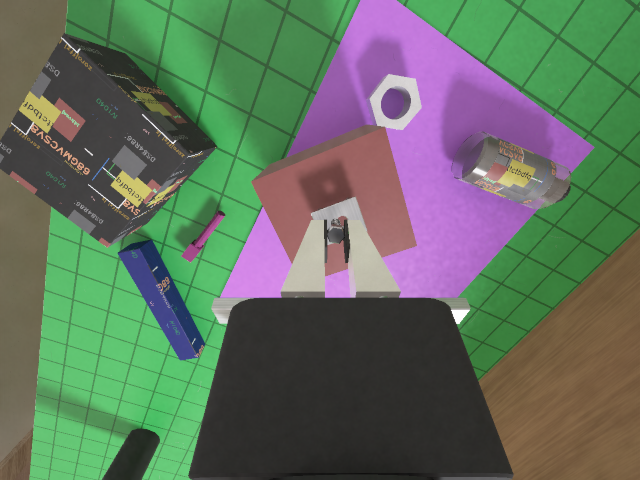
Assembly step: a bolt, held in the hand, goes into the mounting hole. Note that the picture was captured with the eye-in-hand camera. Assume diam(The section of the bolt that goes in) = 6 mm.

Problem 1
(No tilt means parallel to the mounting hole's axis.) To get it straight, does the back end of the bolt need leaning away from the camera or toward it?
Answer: Away from the camera

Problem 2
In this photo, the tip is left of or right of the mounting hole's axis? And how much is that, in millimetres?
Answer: 5 mm left

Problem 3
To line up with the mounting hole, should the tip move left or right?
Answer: right

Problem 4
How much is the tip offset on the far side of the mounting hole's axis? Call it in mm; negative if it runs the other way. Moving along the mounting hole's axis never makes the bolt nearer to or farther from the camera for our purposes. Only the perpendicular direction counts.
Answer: -6

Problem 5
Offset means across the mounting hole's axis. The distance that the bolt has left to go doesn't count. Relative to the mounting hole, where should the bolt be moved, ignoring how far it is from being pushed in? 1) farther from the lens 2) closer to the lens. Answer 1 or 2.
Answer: 1
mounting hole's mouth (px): (342, 221)
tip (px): (335, 222)
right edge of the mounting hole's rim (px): (347, 220)
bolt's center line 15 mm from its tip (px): (335, 229)
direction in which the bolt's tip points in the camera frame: [0.05, -0.32, 0.95]
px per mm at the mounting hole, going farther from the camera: 1.3
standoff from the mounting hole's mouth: 17 mm
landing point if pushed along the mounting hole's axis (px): (334, 214)
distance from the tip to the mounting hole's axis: 8 mm
